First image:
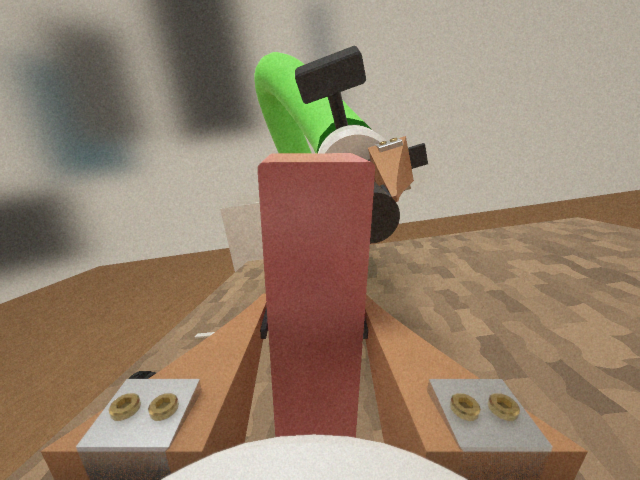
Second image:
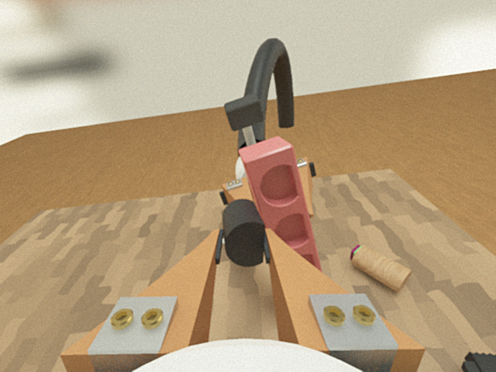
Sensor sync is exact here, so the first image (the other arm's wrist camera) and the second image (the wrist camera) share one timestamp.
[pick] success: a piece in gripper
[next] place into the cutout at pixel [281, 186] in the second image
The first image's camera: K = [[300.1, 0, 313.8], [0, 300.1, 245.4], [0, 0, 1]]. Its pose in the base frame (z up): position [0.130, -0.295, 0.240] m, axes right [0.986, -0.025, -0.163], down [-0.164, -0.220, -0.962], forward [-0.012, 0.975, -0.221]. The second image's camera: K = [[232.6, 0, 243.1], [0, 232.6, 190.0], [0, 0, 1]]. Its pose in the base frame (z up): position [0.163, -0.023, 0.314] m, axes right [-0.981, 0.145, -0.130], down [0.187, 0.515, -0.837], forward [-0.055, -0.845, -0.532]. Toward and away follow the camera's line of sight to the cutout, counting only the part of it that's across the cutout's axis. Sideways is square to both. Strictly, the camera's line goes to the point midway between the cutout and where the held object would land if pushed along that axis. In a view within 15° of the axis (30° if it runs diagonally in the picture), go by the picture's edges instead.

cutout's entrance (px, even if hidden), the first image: (305, 216)
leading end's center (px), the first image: (373, 219)
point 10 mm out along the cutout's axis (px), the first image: (304, 210)
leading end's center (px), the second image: (241, 217)
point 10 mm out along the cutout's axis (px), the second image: (286, 191)
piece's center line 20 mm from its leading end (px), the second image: (245, 231)
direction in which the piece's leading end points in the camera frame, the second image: [-0.13, -0.30, 0.95]
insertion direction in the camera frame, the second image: [-0.12, -0.38, 0.92]
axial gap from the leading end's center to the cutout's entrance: 14 mm
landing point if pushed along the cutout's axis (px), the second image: (239, 208)
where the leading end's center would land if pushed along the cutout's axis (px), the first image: (380, 227)
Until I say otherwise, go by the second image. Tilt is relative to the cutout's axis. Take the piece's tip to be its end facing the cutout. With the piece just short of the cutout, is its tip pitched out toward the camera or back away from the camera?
Back away from the camera
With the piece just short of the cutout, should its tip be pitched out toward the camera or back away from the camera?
Out toward the camera
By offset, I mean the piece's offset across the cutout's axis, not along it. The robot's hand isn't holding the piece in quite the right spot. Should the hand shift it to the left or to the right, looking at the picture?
It should shift it to the right.
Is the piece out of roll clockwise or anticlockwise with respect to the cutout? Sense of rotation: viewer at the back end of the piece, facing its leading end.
clockwise
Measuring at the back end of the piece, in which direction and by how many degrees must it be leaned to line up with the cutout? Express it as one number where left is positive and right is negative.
+2°
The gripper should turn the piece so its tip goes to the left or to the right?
So the tip goes to the right.
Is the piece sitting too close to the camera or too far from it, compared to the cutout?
Too far
